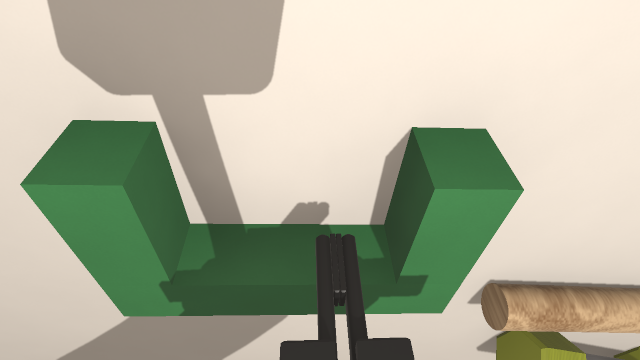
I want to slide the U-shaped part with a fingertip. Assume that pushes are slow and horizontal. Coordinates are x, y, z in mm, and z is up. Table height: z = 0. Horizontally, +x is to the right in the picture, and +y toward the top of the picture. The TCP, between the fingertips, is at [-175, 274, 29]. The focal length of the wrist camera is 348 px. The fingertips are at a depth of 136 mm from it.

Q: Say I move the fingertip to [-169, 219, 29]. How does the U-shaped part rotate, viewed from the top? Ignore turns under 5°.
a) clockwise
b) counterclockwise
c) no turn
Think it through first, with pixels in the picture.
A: The push goes from [334, 241] to [343, 305].
In the picture, it goes mostly down.
The center of mass is at [287, 246]. Projected to the push's height, it's at [286, 269].
The push's line passes right of the center of mass.
Pushing down, right of the center of mass, turns it clockwise.
Answer: a

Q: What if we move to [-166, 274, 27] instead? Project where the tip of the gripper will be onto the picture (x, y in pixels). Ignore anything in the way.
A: [356, 236]

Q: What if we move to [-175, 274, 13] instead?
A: [332, 211]

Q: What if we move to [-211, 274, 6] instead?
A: [247, 200]

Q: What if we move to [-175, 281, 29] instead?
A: [335, 230]

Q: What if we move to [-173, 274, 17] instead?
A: [336, 218]
